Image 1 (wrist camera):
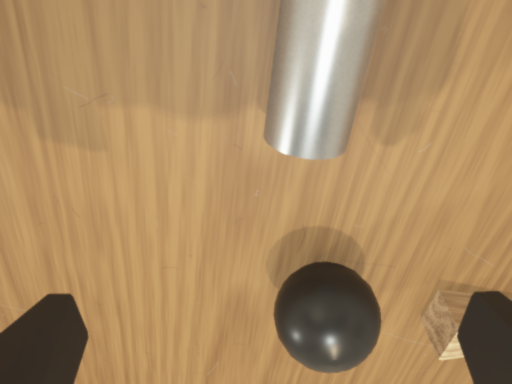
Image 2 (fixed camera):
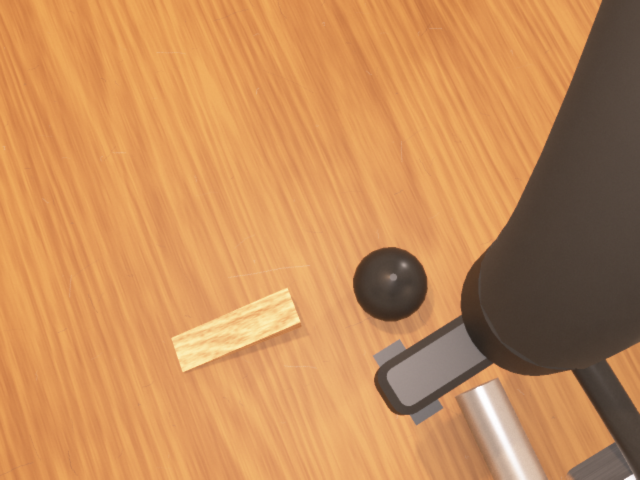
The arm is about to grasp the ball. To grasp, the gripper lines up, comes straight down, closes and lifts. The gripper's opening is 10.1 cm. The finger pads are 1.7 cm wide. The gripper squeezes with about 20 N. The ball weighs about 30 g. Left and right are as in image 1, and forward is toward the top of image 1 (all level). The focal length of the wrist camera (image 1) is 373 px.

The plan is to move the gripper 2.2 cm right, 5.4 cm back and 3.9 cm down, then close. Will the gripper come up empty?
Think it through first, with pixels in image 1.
Open fingertips: [200, 326] and [437, 325]
Their height above the table: 2.8 cm
Way in: clear.
The fingers overlap it by 1.8 cm from their tips.
Width at the pads: 4.3 cm
Once gripped, the pads press on it about 10° from head-on.
Weight: about 30 g
Center of mass: [326, 315], 0.0 cm horizontally from the middle of where it's gripped
The pads can hold that.
Answer: No

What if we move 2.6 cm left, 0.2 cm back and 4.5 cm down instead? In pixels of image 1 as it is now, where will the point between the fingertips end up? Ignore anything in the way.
[197, 217]

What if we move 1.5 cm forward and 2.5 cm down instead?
[269, 211]

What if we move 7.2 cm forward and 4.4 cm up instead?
[297, 102]

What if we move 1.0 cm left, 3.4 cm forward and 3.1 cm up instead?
[207, 328]

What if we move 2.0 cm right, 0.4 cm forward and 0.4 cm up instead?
[348, 317]

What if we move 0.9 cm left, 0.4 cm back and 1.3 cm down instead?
[238, 288]

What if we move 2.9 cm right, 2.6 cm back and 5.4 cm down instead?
[336, 252]
